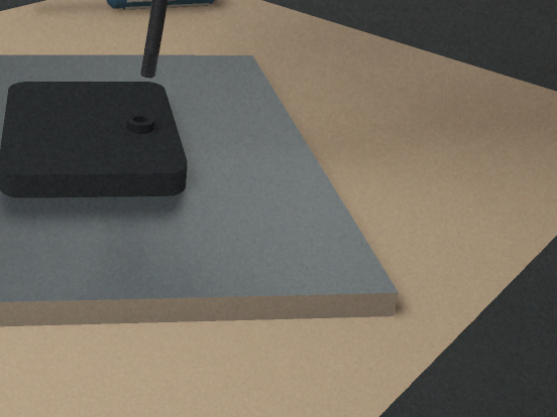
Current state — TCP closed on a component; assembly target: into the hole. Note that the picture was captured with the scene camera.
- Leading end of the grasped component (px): (147, 76)
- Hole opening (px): (140, 119)
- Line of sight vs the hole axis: 63.3°
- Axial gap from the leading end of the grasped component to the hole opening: 18.9 mm
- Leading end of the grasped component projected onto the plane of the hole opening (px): (145, 119)

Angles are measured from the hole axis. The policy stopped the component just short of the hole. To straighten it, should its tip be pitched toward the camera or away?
Its tip should be pitched away from the camera.

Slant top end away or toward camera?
toward

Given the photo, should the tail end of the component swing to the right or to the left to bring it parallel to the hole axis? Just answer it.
Left

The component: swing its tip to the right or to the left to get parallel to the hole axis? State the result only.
Right

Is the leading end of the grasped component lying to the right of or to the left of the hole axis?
Right

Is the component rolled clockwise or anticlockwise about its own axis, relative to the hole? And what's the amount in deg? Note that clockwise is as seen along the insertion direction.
Hard to tell from this view: somewhere between 14.0° clockwise and 17.0° anticlockwise. A closer look or another angle would help.
